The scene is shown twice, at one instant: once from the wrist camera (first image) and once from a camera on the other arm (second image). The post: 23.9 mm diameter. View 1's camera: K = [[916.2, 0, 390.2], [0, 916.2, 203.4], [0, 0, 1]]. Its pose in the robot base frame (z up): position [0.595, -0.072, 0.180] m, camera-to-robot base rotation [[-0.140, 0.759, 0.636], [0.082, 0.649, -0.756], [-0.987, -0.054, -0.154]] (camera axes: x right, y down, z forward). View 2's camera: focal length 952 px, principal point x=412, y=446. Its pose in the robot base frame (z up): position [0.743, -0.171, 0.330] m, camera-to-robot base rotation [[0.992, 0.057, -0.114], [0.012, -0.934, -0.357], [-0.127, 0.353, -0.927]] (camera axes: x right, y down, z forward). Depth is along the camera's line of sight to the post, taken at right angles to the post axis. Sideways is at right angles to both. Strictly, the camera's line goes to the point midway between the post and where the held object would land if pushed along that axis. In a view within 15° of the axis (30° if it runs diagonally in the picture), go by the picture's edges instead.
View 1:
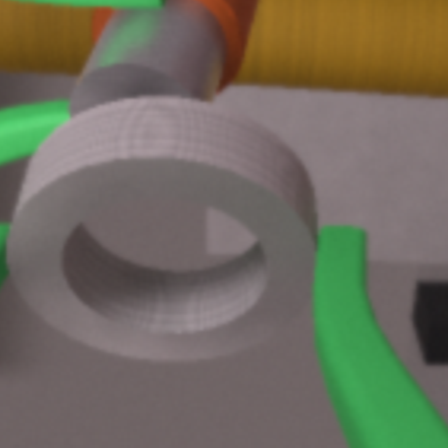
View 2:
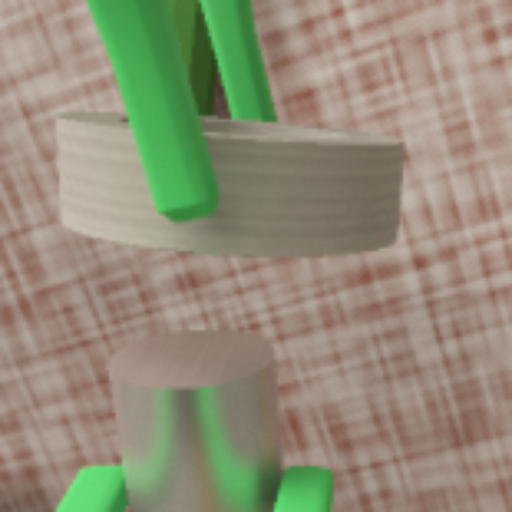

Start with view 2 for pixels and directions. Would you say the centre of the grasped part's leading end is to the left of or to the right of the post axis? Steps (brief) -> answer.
Leading end at x=235, y=227, post at x=192, y=356
Gap along the axis ≈ 16.7 mm
Pushed straight on, it lands at x=244, y=335
Its miss has a component of 53.1 px right
Scale that way ≈ 6.79 px/mm
Offset = 53.1 / 6.79 = 7.8 mm
=> right
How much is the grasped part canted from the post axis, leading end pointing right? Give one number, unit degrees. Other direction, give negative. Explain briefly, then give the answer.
Leading end at x=235, y=227
10 mm back along its center line: x=235, y=156
If it were straight, that would be at x=229, y=157
The difference has a component of 6.9 px right
At about 7.12 px/mm, that's 6.9 / 7.12 = 1.0 mm
Its tail end leans asin(1.0 / 10) = 6° that way, so its leading end points left
=> -6
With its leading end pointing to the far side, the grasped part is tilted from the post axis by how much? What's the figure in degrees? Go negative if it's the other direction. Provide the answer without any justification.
-5
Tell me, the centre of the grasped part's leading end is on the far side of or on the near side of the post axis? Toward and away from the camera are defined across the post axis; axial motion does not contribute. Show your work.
View 2: leading end at x=235, y=227, post at x=192, y=356
View 1: leading end at x=174, y=208, post at x=136, y=121
Let g be the gap along the axis, d the offset away from view 2's camera, and s the offset to the right in view 2
s ≈ 7.8 mm
In view 2 it looks 18.2 mm out along the axis: 0.94 g + 0.35 d - 0.01 s = 18.2
In view 1 it looks 10.8 mm across the axis (right is positive): 0.79 d + 0.62 s = 10.8
Solving: g = 16.6 mm, d = 7.5 mm
=> far side
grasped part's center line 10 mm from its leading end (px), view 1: x=169, y=251
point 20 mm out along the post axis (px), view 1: x=109, y=192
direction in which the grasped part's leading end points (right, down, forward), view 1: [-0.08, -0.70, 0.71]
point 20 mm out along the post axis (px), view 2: x=177, y=219
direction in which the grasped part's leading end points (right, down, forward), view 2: [-0.08, 0.93, 0.35]
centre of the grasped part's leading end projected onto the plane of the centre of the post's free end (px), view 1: x=191, y=149
